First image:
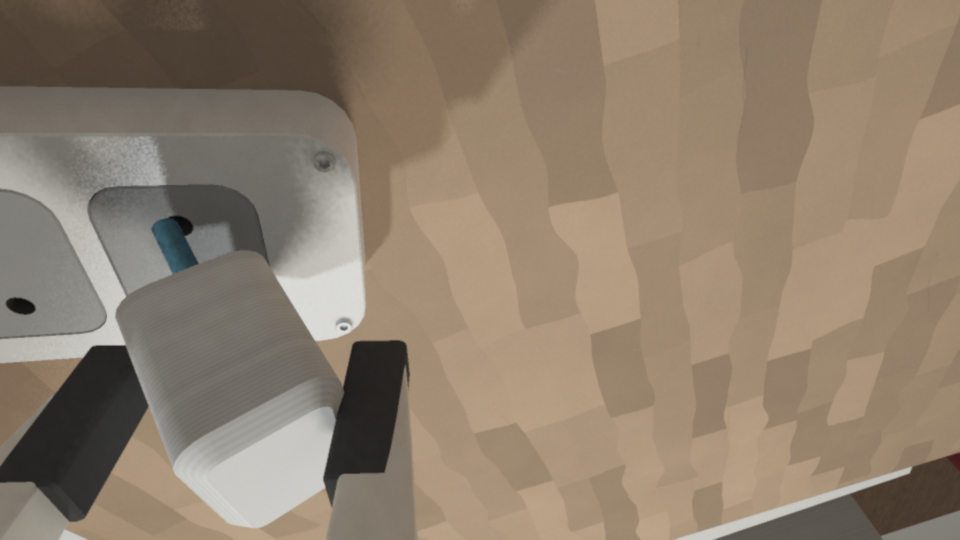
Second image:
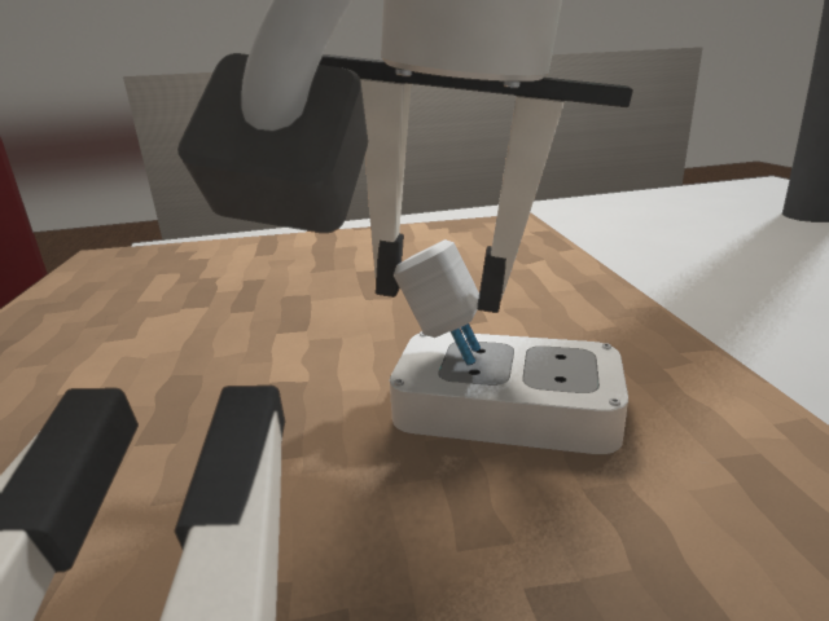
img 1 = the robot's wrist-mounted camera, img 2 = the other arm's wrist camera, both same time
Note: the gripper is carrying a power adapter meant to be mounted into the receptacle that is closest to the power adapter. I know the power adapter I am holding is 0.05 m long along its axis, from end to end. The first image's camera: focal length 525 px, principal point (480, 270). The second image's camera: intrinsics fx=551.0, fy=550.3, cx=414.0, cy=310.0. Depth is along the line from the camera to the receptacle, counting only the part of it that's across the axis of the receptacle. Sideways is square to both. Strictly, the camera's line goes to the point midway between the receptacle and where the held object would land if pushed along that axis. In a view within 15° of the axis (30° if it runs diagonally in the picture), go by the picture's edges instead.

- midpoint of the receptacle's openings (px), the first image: (192, 263)
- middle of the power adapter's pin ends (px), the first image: (182, 259)
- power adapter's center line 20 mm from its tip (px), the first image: (219, 332)
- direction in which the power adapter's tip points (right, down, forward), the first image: [-0.59, -0.66, 0.47]
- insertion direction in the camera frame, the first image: [-0.17, -0.64, 0.74]
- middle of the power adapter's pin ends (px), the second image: (474, 356)
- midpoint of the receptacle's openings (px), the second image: (477, 361)
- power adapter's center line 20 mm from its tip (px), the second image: (453, 315)
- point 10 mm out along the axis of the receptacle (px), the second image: (477, 341)
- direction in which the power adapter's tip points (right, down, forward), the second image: [0.45, 0.89, 0.11]
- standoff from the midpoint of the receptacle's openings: 5.0 mm
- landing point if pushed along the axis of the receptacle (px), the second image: (474, 366)
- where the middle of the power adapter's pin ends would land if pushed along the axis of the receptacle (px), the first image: (188, 243)
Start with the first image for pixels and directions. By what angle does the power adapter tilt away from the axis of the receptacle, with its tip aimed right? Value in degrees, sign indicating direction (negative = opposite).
-28.7
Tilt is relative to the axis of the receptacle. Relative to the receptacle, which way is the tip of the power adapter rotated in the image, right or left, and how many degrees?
Left, 28.7 degrees
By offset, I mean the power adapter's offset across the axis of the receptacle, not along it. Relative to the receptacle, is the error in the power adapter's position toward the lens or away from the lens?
Toward the lens
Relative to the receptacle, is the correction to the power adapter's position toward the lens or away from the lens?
Away from the lens
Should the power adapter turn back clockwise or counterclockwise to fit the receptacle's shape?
clockwise
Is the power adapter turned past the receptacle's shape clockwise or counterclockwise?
counterclockwise
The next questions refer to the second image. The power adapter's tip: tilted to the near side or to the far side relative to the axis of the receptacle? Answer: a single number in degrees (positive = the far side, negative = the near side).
-14.1
